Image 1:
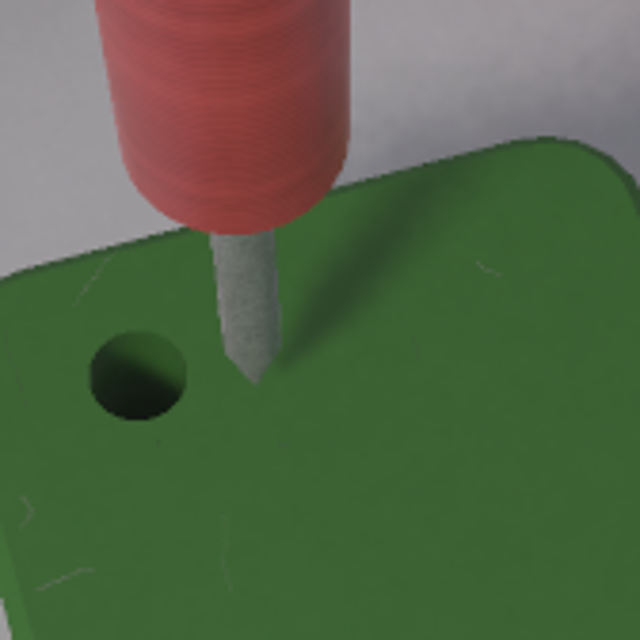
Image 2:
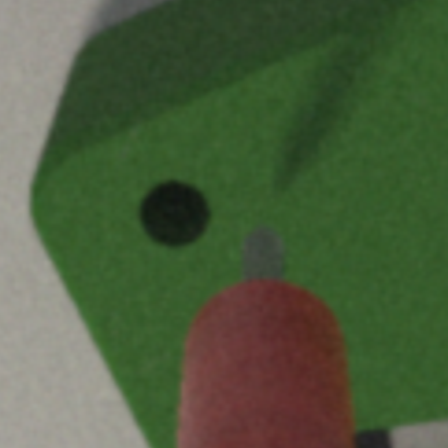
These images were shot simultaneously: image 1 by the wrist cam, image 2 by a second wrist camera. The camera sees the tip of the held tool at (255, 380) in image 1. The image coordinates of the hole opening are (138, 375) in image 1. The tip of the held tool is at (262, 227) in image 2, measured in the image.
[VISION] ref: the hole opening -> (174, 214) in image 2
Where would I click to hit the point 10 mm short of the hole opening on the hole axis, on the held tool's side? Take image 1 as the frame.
(120, 281)
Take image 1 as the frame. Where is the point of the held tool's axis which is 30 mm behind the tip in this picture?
(226, 34)
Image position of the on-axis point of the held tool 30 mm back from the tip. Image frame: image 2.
(266, 400)
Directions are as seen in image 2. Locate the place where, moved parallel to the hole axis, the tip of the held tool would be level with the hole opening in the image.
(262, 218)
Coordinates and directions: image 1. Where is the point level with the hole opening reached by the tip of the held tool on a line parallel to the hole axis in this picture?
(256, 397)
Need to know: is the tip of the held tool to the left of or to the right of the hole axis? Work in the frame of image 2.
Right
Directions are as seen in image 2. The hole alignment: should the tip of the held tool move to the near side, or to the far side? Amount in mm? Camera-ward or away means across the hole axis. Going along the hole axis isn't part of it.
0.0 mm
